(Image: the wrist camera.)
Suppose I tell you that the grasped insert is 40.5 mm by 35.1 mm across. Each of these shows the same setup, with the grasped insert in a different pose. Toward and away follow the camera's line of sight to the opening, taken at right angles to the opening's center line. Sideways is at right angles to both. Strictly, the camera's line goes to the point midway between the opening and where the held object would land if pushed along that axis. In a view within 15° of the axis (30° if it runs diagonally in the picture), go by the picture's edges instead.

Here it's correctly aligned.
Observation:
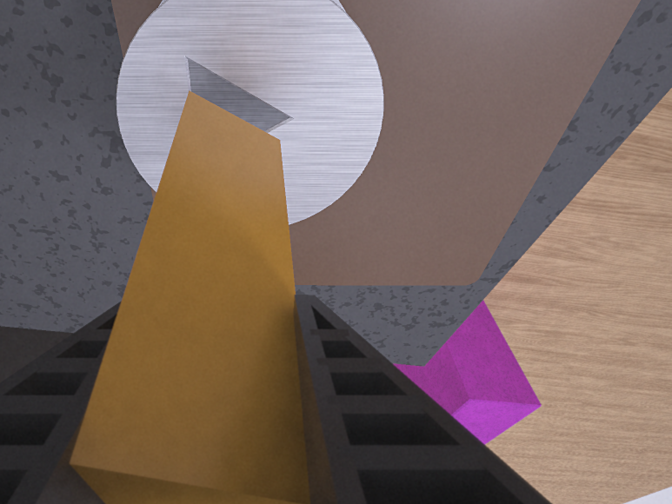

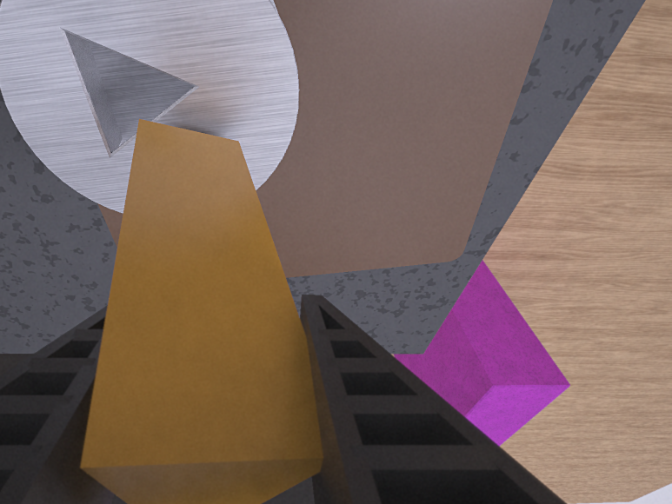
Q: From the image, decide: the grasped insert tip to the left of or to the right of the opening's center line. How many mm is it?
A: Right, 30.1 mm

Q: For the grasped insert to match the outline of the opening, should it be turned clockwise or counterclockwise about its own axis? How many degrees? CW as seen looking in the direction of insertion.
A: Clockwise, 7°

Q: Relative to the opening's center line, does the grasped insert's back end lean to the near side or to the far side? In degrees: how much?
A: Near side, 6°

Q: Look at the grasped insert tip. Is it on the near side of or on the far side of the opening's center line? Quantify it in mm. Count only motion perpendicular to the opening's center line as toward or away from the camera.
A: Far side, 9.3 mm

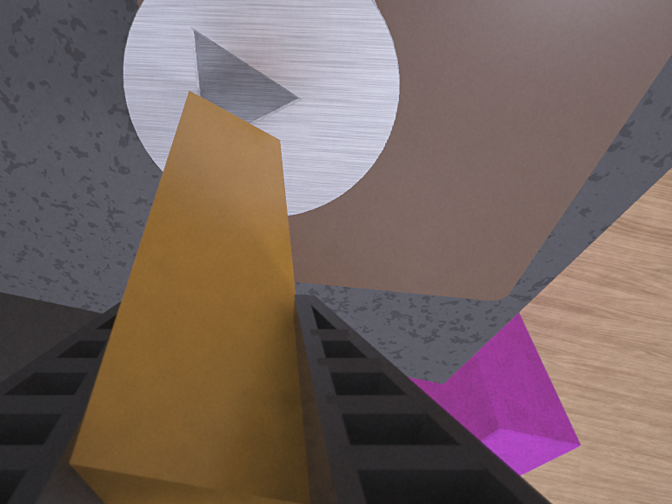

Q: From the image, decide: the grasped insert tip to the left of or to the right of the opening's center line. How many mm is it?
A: Right, 3.7 mm

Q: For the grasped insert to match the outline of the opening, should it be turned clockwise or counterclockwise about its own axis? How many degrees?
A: 0°

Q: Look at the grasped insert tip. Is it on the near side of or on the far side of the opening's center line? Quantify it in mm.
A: Far side, 9.0 mm

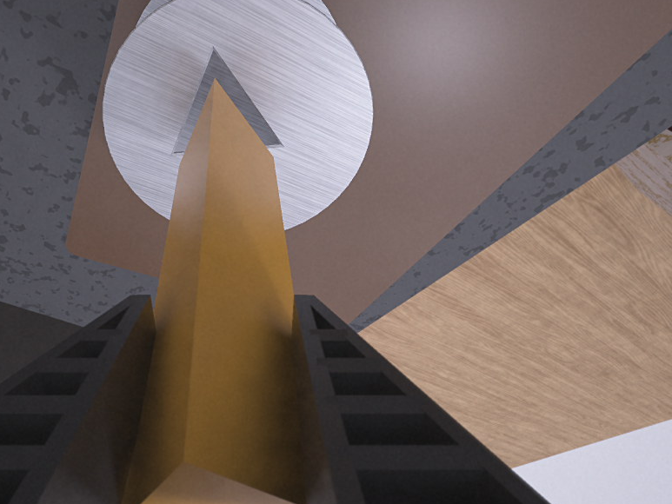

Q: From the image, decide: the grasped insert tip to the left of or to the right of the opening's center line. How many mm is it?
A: Right, 0.3 mm

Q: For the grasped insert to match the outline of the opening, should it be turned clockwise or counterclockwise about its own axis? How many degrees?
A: 0°

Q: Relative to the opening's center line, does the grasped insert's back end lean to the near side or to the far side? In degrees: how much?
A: 0°

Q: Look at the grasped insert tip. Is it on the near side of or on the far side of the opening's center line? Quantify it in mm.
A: Near side, 0.6 mm

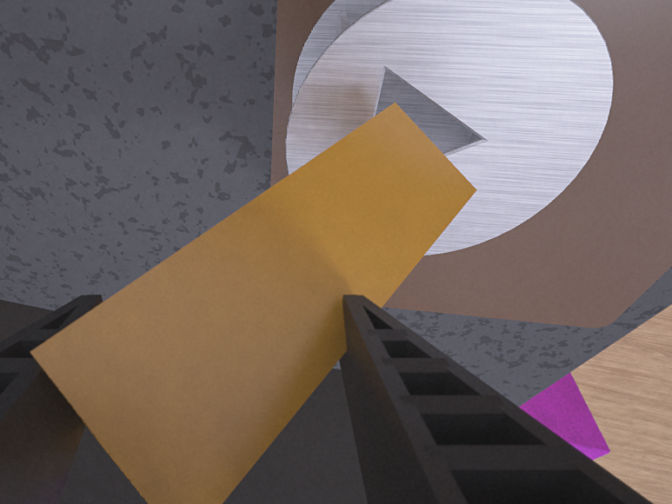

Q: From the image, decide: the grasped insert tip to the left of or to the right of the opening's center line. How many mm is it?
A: Left, 2.1 mm

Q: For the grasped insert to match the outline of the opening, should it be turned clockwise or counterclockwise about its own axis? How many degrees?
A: 0°
